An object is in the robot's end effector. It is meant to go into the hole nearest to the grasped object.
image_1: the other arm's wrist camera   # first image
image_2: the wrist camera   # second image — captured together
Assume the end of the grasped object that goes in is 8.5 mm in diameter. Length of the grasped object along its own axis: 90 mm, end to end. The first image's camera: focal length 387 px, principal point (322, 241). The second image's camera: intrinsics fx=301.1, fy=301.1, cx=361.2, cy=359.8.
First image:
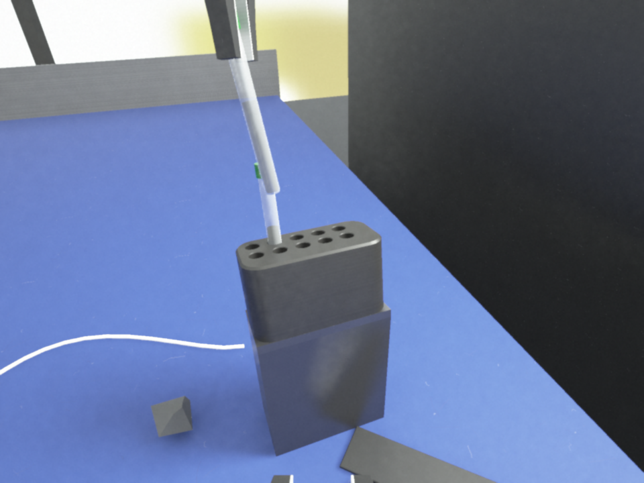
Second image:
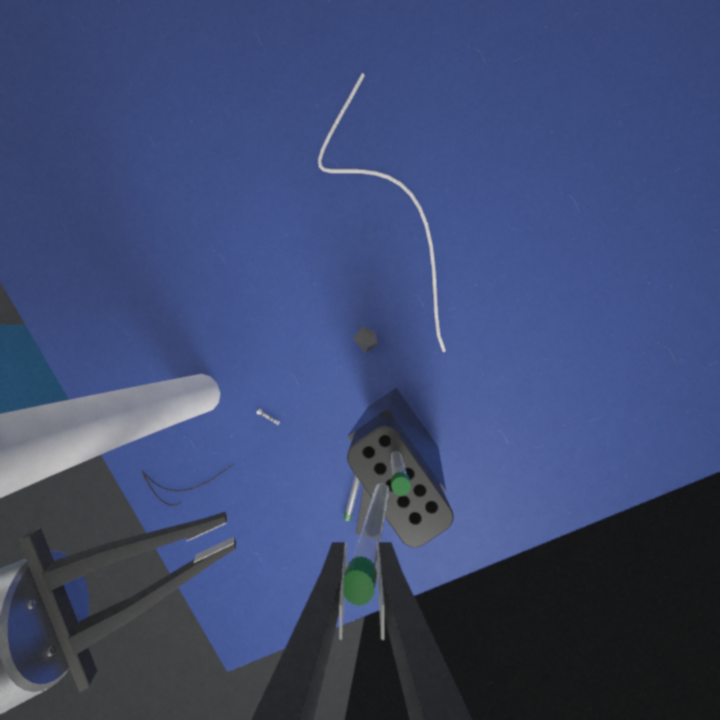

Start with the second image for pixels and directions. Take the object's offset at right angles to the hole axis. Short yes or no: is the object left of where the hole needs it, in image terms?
No

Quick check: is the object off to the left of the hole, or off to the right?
It's off to the right.

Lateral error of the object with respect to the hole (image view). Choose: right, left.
Right

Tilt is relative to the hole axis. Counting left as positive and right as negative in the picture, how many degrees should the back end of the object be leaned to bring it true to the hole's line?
-5°

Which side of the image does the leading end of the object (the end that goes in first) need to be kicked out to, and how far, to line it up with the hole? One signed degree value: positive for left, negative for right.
5°

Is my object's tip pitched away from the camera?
Yes.

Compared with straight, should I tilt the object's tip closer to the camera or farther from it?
Closer to the camera.

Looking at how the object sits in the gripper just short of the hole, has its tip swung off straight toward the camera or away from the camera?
Its tip has swung 5° away from the camera.
